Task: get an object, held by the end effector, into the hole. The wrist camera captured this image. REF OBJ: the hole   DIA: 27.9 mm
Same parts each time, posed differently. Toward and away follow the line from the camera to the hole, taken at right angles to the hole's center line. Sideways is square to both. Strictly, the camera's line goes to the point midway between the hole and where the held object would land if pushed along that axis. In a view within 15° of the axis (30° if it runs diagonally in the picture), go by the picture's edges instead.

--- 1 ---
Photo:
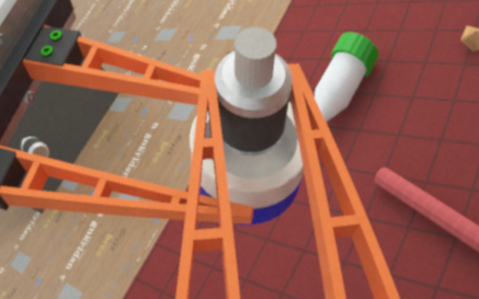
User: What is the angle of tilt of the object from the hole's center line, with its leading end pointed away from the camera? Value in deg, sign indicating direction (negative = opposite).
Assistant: 2

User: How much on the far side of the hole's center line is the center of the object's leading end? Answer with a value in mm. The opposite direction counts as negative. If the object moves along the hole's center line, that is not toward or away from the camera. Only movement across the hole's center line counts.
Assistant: 2.2

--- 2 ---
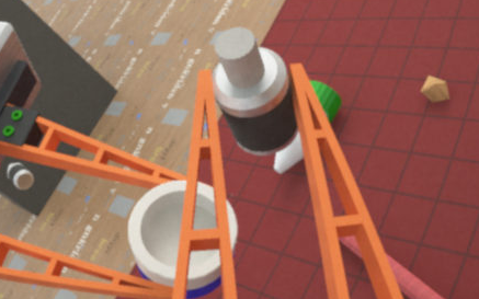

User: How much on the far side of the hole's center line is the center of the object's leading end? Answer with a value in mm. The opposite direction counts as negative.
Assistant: 19.6

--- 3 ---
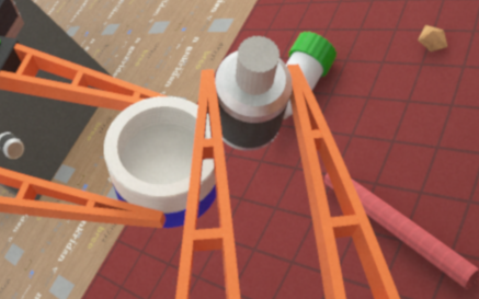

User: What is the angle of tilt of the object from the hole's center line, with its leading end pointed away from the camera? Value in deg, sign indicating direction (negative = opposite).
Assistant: 9

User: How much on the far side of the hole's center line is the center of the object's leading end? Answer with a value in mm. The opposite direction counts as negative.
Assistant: 4.4

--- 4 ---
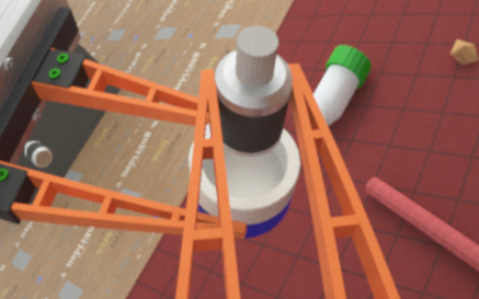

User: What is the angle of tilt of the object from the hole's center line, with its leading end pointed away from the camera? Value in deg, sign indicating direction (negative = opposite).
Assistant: 0

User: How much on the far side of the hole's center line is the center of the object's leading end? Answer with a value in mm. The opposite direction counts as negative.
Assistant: 0.0

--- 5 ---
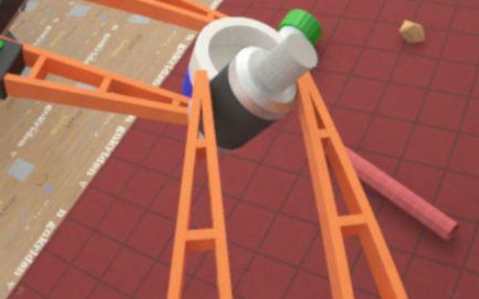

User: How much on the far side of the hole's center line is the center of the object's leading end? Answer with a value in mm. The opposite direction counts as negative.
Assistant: -34.2

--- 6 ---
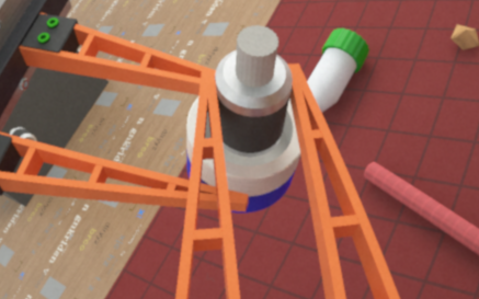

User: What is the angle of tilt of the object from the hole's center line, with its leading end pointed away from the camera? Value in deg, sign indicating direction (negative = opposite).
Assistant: 0

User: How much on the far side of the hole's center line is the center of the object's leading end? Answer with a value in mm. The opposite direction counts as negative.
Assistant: -2.2

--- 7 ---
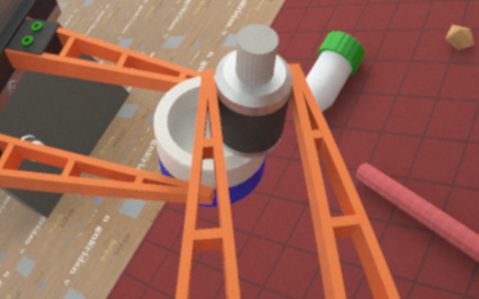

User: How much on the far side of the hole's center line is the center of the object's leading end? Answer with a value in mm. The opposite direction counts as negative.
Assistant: -5.9

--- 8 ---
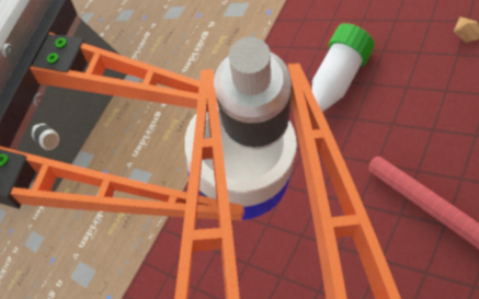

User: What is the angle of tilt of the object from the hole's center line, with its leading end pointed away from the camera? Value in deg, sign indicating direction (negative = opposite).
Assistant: 9

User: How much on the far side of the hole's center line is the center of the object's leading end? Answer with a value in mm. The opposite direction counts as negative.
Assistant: -0.2
